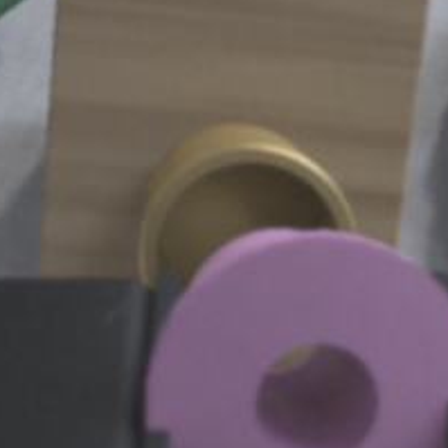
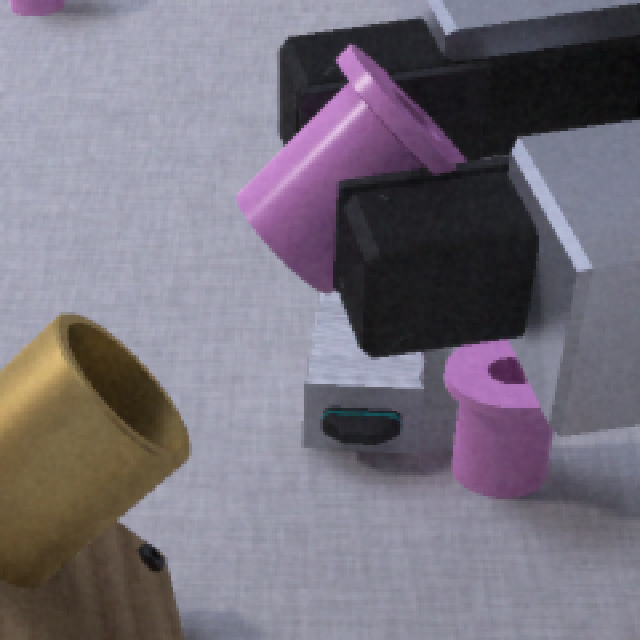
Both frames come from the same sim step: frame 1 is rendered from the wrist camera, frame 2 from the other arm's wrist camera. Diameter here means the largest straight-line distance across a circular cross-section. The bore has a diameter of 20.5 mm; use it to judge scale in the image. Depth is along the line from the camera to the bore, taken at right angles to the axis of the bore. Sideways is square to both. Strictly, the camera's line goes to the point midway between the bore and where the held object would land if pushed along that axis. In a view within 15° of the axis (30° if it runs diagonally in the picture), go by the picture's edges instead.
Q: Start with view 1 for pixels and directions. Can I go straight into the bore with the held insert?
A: No. Tilt the held insert's tail end 2.2° down in the image, pivoting on its leading end. Then push it straight in.

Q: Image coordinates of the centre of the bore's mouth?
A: (249, 254)

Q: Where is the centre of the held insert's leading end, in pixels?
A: (277, 323)

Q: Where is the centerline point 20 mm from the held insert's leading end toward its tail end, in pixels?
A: (316, 402)

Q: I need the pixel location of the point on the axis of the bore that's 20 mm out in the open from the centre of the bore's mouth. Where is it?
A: (268, 303)

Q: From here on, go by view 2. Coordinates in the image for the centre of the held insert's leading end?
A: (284, 243)

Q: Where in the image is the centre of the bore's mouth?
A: (126, 385)

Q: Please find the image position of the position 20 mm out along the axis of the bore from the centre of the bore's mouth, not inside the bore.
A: (245, 278)

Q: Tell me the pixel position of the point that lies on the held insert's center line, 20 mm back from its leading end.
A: (414, 117)

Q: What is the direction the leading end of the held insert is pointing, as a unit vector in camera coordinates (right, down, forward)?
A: [-0.66, 0.61, 0.43]

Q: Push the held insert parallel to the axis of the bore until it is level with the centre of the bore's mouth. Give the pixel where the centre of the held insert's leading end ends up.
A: (126, 385)

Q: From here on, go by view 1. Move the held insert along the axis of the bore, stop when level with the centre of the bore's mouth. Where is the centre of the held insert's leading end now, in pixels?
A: (250, 255)
